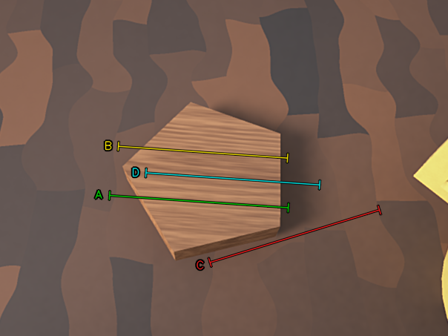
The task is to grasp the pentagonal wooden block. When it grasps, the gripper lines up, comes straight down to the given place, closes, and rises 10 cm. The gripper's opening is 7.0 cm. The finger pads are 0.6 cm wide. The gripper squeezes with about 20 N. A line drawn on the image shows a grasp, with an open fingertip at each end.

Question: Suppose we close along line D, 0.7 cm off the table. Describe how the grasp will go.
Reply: A finger hits the pentagonal wooden block on the way in.
